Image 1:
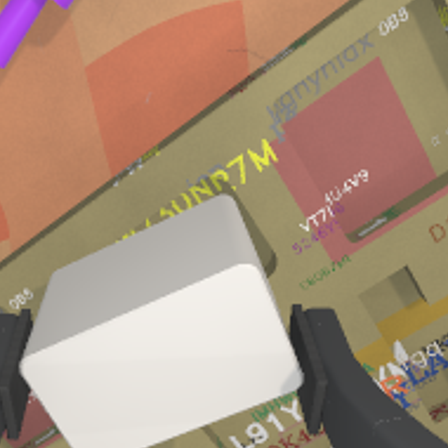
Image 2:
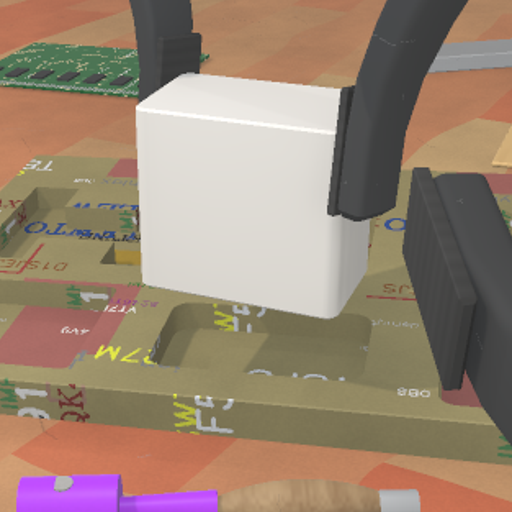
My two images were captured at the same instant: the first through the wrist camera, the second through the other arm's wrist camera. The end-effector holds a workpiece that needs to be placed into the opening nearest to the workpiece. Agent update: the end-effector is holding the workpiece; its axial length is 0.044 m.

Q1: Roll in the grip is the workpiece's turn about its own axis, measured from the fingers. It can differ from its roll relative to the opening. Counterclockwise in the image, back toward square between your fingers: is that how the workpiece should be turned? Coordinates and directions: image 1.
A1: No
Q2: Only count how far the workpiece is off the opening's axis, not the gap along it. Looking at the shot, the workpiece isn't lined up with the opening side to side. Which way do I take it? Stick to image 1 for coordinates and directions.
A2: Right
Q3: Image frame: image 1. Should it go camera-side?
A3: No.
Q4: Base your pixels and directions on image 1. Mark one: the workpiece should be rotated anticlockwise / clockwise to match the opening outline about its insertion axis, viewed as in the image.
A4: anticlockwise
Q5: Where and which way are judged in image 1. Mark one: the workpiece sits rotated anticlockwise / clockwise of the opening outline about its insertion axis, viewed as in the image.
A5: clockwise
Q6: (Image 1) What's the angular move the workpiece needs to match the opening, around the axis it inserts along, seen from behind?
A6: 10 degrees counterclockwise
